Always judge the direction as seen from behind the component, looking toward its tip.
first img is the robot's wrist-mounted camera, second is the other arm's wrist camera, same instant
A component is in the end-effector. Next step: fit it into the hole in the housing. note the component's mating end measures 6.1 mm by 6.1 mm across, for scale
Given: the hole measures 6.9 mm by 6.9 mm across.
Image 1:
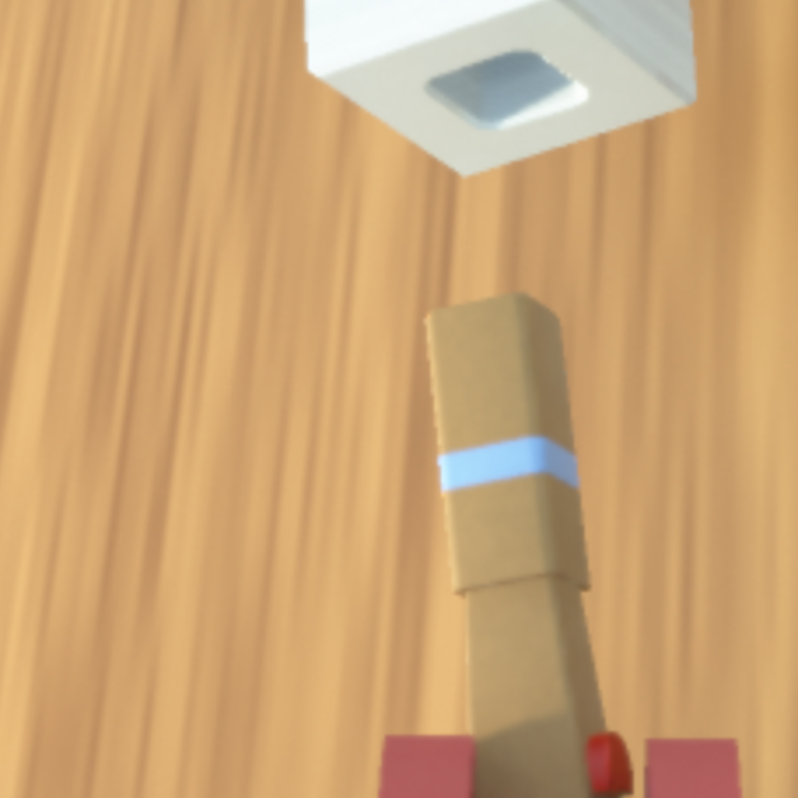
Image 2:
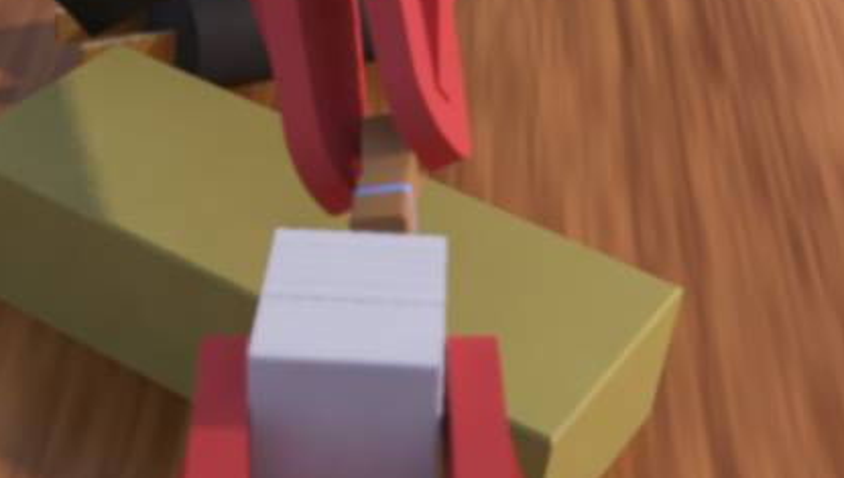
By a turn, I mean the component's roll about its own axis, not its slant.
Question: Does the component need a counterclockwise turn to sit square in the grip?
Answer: No
